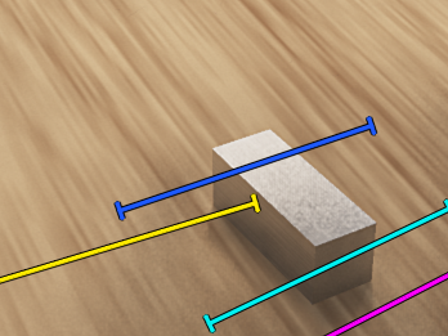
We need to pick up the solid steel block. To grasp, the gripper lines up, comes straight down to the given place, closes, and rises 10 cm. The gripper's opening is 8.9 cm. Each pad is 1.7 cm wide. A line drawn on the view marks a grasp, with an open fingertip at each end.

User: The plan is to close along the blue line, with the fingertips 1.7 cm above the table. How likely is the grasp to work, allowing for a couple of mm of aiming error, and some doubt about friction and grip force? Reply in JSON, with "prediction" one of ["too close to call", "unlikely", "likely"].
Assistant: {"prediction": "likely"}
